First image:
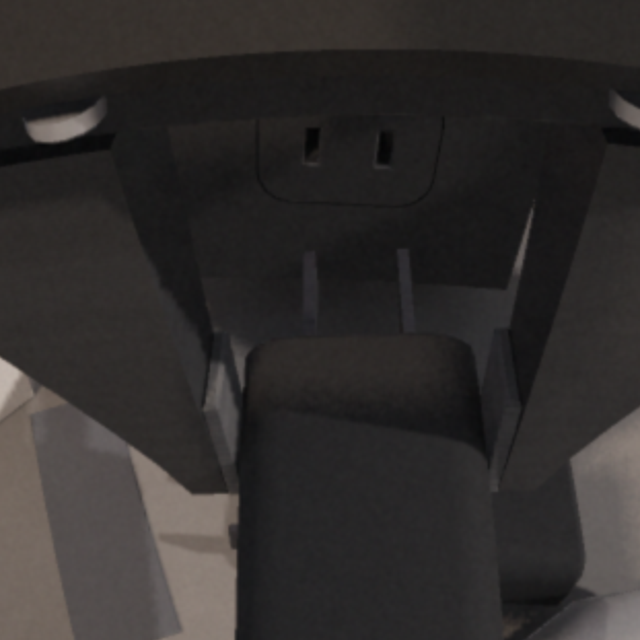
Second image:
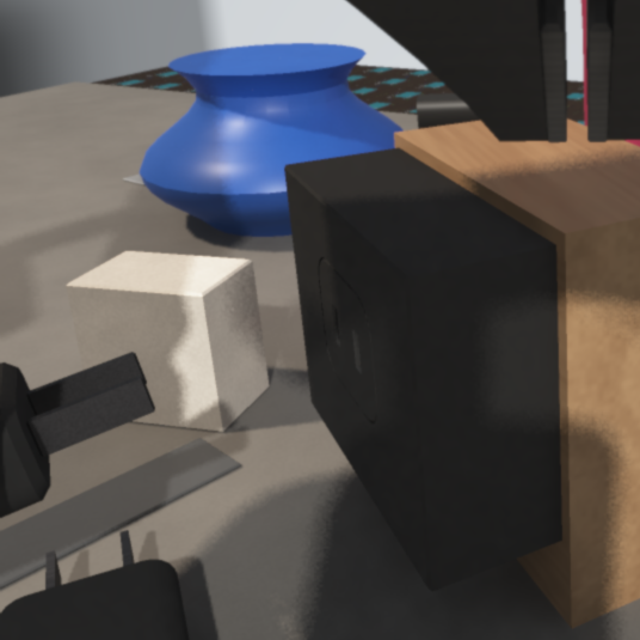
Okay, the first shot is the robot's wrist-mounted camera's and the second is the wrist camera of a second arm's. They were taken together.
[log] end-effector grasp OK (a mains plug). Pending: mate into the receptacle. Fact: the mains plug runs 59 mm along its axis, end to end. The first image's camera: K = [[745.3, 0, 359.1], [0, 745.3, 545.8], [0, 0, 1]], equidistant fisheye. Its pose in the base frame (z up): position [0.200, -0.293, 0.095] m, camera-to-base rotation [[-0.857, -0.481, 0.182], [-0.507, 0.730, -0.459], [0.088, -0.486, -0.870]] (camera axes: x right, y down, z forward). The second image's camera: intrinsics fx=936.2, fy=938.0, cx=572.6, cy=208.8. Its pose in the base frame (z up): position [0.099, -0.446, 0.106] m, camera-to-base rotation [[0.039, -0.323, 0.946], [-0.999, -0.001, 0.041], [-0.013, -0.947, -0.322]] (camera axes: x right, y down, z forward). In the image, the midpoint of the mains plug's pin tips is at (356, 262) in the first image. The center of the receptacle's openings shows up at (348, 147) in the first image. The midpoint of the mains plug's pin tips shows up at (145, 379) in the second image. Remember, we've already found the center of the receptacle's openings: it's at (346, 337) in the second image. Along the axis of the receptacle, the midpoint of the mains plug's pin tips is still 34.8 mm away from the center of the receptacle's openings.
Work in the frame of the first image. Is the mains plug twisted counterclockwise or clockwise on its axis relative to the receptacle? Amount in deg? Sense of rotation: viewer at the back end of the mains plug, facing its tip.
6° counterclockwise
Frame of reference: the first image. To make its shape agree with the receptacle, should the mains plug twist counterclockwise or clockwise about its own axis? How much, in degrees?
6° clockwise
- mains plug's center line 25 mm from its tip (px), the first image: (361, 416)
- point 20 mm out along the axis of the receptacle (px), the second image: (236, 364)
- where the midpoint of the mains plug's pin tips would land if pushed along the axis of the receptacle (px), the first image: (349, 141)
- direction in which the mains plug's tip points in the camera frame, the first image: [-0.03, -0.94, 0.33]
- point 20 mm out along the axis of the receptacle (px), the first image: (351, 210)
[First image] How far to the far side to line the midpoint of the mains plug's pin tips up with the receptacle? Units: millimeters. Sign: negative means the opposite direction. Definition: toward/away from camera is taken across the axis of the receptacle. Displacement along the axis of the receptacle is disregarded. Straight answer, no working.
1.3
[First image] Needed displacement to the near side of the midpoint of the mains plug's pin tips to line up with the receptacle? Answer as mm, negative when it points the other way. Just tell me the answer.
-1.3
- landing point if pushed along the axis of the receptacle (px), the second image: (345, 331)
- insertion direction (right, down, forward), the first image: [-0.04, -0.87, 0.48]
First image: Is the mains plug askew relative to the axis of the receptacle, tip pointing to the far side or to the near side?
near side
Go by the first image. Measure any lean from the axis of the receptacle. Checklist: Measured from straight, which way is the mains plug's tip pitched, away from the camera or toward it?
The tip is pitched 10° toward the camera.
